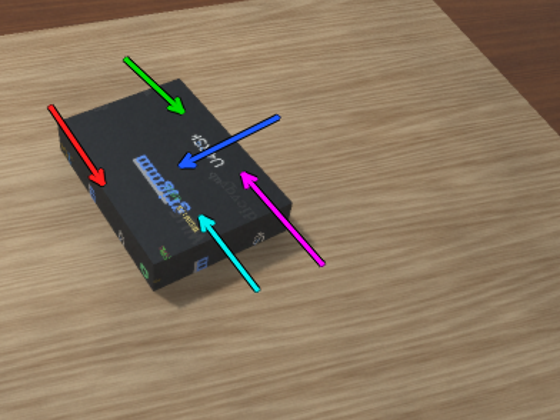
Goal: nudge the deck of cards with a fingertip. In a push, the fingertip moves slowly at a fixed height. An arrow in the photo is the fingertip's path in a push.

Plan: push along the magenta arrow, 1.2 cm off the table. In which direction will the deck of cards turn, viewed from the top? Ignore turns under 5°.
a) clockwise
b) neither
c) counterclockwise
c
